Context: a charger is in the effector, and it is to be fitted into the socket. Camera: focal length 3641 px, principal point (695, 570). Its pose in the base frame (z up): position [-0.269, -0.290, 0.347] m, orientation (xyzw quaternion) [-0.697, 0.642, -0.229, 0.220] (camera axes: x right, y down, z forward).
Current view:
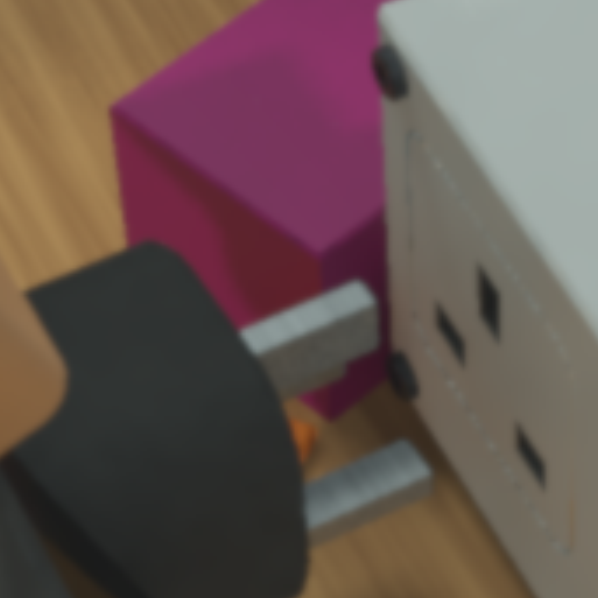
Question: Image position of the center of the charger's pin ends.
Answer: (373, 354)
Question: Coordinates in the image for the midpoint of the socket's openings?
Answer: (489, 344)
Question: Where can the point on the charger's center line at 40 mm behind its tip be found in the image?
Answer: (73, 486)
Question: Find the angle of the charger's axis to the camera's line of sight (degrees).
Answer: 73°
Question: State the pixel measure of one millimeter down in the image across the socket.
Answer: 8.3
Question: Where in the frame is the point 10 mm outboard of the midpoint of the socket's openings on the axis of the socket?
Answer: (415, 373)
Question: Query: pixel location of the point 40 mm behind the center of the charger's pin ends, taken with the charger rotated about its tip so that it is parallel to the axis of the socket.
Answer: (64, 472)
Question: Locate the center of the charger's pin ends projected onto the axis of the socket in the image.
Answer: (390, 382)
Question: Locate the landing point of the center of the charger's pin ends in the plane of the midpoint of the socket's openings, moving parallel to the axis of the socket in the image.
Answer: (472, 317)
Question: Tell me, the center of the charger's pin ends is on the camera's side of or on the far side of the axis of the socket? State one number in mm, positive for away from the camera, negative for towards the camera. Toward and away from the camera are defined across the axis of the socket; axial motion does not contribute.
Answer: 2
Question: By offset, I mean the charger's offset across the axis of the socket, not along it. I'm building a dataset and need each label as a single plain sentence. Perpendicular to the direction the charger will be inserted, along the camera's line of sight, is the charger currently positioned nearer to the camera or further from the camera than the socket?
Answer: It is positioned further from the camera.
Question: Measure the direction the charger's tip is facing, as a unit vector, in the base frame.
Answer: [0.59, -0.81, 0.00]
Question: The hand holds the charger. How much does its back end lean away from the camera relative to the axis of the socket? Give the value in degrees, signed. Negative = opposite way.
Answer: -2
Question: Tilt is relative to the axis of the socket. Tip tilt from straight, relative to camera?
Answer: 2° away from the camera.
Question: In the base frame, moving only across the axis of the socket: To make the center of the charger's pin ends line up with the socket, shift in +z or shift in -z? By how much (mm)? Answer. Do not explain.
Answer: 0 mm
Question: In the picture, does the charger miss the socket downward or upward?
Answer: It misses upward in the picture.
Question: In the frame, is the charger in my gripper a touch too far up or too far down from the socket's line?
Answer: up
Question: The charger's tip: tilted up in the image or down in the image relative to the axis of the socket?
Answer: Up
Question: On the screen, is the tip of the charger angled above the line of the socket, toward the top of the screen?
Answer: Yes
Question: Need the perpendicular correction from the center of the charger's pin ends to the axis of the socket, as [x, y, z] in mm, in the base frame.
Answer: [-3.8, -2.5, -0.4]
